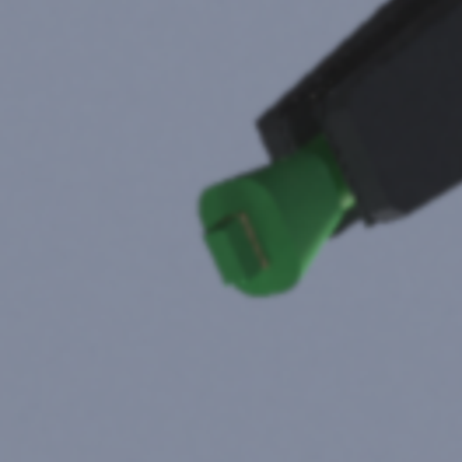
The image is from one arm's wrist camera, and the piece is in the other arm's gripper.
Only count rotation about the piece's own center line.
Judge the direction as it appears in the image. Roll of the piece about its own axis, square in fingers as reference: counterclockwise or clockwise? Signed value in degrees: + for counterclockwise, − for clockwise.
-1.8
